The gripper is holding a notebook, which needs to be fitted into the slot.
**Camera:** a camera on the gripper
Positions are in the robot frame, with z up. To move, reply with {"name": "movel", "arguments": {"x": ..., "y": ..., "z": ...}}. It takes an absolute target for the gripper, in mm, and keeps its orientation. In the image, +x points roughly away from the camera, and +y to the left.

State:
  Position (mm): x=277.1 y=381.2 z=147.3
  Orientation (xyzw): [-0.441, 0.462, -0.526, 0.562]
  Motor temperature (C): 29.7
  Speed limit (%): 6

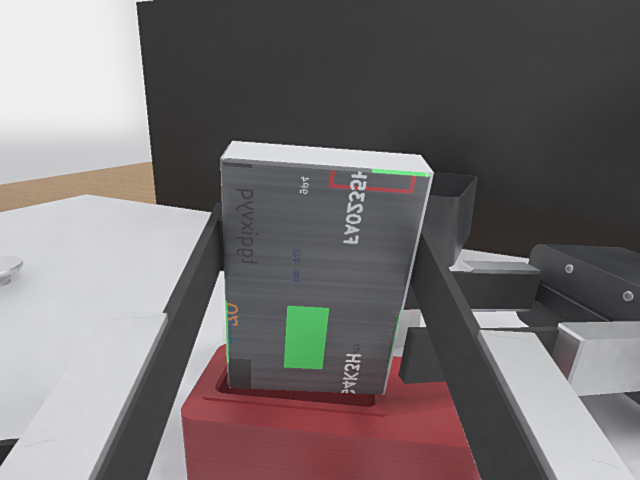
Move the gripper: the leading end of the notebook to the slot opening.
{"name": "movel", "arguments": {"x": 278.5, "y": 384.9, "z": 142.5}}
